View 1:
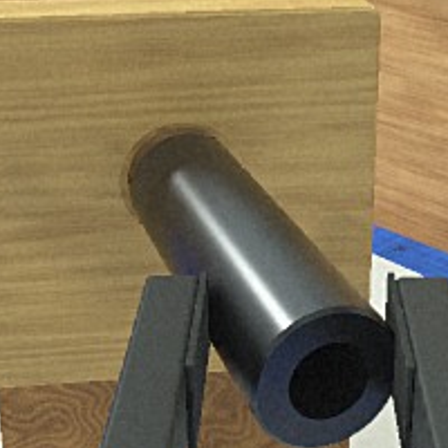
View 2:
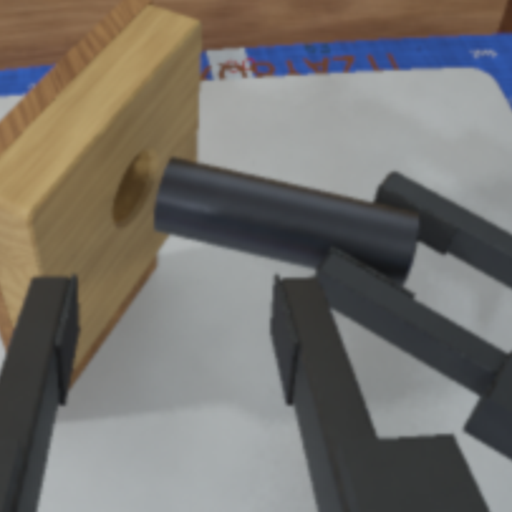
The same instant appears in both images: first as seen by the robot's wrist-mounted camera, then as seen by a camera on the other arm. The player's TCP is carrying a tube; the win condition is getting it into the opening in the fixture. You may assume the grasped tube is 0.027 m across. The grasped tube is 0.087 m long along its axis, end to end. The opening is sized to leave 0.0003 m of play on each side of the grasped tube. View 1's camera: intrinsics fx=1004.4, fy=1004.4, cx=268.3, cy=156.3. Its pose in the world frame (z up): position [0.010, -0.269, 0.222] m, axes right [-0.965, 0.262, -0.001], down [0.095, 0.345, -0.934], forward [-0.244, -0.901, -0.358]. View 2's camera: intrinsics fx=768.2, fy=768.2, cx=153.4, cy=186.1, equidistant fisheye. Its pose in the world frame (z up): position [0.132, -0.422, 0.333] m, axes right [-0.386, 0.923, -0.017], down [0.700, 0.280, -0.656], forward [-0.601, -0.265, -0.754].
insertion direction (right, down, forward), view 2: [-0.86, -0.37, 0.34]
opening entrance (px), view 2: (135, 188)
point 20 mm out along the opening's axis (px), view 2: (184, 209)
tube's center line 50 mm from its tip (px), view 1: (254, 279)
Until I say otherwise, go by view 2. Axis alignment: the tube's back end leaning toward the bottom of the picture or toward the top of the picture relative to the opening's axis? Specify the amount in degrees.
up, 10 deg
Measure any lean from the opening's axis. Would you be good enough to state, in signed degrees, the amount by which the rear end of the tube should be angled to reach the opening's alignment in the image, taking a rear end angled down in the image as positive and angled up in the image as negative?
+10°
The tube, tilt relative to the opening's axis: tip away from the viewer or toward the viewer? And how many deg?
toward, 8 deg
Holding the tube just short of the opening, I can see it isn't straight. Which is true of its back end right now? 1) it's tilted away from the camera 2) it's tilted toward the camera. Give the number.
1
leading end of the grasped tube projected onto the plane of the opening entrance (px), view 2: (135, 181)
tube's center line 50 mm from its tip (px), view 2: (305, 227)
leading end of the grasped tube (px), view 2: (165, 194)
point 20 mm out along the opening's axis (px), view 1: (187, 214)
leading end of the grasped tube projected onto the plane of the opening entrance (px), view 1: (182, 167)
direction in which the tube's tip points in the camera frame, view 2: [-0.95, -0.22, 0.21]
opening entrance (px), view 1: (183, 181)
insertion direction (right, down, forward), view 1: [-0.13, -0.35, 0.93]
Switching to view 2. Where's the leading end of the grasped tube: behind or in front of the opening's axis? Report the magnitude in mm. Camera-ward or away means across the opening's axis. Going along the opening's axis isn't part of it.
in front, 3.1 mm
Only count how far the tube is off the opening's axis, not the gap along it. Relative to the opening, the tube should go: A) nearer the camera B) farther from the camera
B
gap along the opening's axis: 12.2 mm
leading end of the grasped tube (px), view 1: (185, 186)
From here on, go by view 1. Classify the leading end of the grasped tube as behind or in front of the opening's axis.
in front
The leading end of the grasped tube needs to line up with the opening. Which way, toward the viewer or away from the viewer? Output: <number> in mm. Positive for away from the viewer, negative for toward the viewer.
3.8
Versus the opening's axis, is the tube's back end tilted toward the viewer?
no
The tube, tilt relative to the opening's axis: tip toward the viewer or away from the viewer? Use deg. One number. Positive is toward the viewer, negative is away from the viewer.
2
